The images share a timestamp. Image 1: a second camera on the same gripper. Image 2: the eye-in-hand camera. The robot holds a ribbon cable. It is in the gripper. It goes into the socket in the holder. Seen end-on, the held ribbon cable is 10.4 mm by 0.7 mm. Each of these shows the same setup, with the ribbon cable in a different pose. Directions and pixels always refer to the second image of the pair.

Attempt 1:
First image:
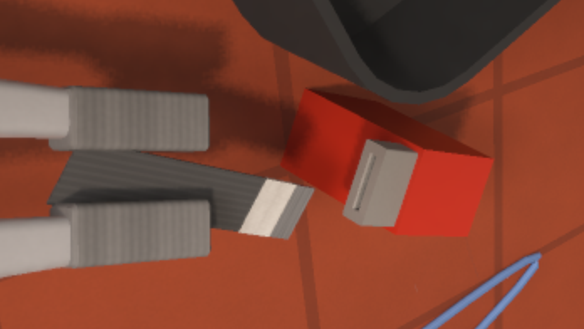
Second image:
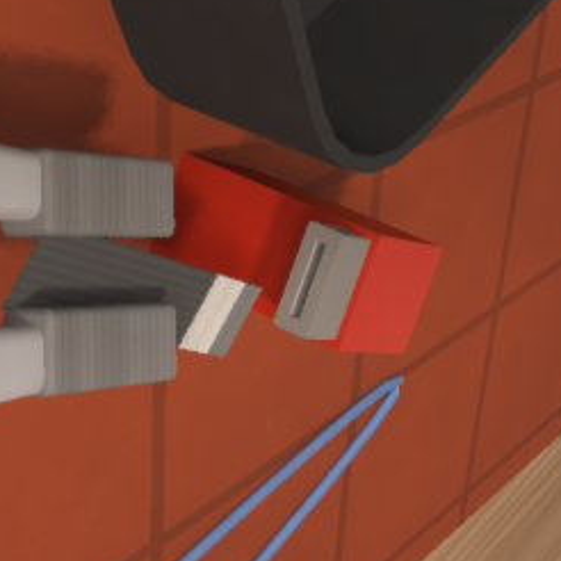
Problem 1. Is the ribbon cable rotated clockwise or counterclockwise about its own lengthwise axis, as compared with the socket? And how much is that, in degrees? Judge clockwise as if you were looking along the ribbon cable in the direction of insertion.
Clockwise, 7°

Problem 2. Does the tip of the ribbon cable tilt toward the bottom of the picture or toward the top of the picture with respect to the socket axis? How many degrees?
Down, 6°
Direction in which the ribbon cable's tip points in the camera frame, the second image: [0.45, 0.19, 0.87]

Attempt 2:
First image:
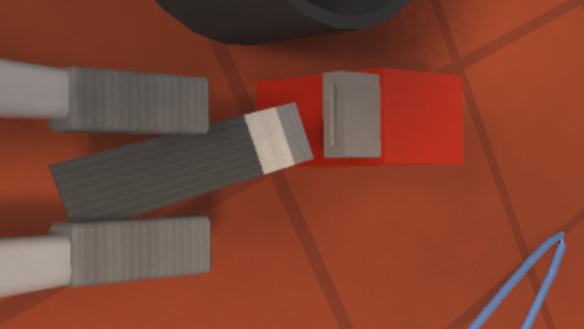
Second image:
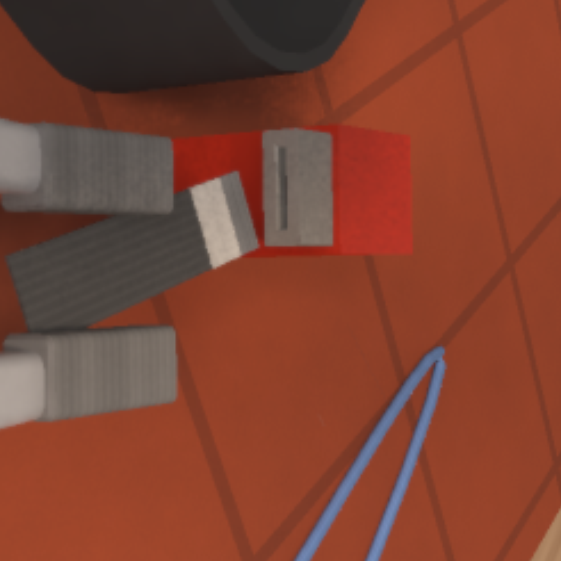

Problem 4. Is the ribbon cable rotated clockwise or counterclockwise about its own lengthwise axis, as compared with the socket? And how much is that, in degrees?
Counterclockwise, 6°

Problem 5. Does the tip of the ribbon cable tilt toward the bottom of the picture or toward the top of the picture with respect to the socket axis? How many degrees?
Up, 16°
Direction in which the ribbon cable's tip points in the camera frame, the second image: [0.49, -0.27, 0.83]

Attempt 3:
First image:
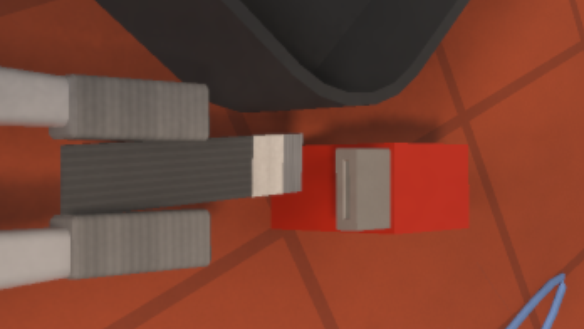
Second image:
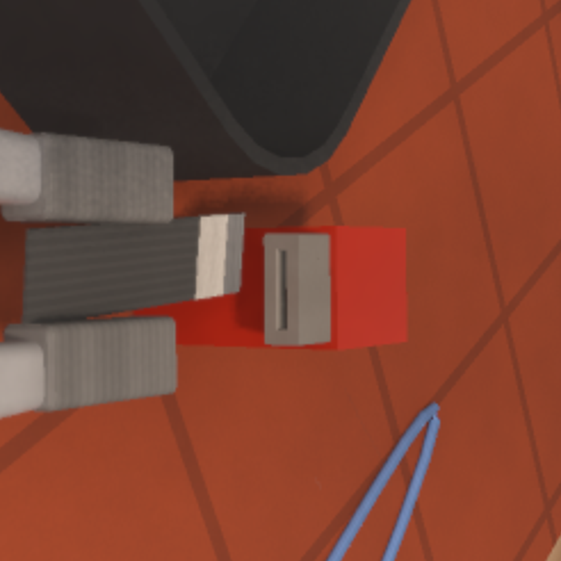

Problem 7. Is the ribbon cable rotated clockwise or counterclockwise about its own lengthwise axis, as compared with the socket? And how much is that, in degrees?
Clockwise, 8°

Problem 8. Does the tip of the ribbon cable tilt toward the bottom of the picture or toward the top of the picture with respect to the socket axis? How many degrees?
Up, 4°
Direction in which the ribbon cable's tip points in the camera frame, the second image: [0.45, -0.07, 0.89]

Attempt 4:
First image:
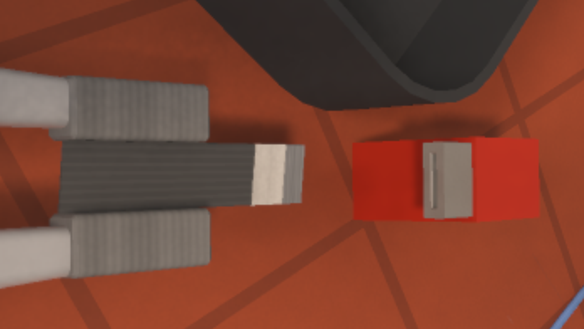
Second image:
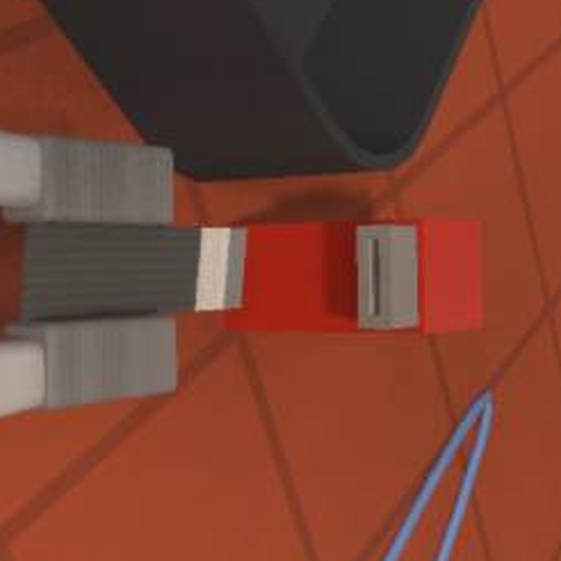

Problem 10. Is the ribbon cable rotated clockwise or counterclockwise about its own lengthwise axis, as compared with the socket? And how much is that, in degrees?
Clockwise, 7°

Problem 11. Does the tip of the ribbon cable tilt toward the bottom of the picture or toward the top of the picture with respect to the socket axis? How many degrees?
0°
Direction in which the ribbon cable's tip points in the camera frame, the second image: [0.45, 0.00, 0.89]

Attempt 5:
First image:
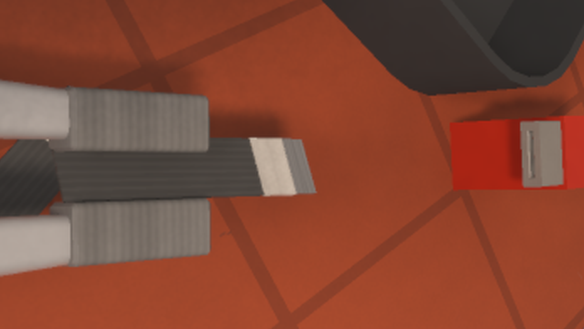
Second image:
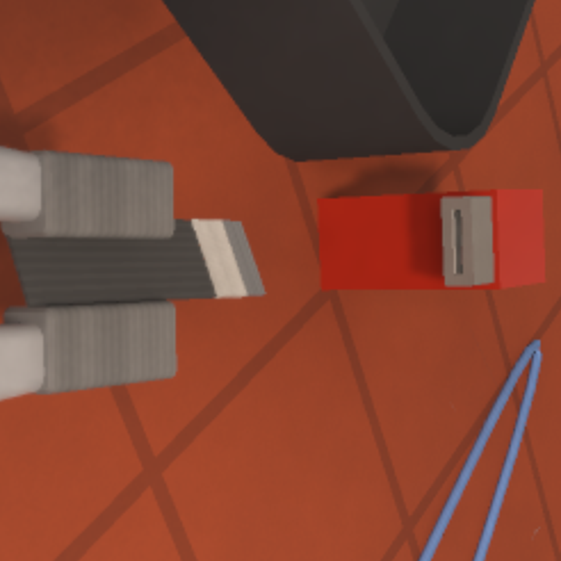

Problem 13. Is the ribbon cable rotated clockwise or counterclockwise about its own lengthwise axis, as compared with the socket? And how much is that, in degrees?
Counterclockwise, 22°

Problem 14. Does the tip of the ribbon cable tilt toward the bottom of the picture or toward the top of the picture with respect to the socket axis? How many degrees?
Down, 2°
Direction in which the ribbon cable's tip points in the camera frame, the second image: [0.52, 0.00, 0.86]
